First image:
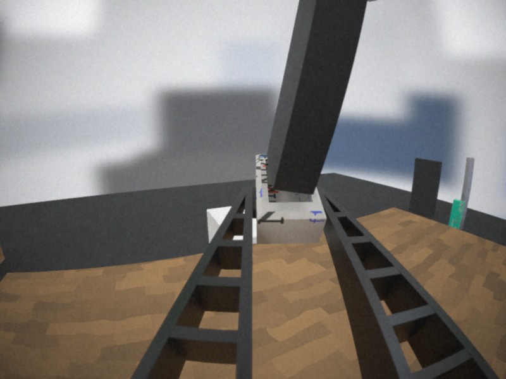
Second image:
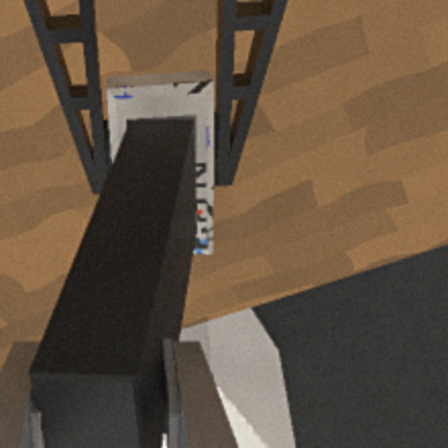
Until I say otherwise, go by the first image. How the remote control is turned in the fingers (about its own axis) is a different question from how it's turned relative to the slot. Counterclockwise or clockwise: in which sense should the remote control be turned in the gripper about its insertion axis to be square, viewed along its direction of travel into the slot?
Clockwise

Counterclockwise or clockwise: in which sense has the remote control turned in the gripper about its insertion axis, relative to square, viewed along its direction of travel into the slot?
Counterclockwise

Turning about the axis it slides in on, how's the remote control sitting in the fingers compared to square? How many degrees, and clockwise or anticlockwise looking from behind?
5 degrees anticlockwise

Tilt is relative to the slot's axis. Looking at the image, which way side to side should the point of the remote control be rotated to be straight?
Right

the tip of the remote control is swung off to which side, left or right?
left

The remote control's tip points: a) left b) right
a

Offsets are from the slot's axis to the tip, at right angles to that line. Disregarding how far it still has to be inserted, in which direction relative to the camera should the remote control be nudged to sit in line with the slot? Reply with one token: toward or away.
away

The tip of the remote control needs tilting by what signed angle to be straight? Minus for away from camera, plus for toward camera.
-8°

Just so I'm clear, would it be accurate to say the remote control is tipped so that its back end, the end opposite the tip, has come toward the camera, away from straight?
No

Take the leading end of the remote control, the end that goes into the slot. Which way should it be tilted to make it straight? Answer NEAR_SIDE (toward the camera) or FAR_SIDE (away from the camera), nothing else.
FAR_SIDE
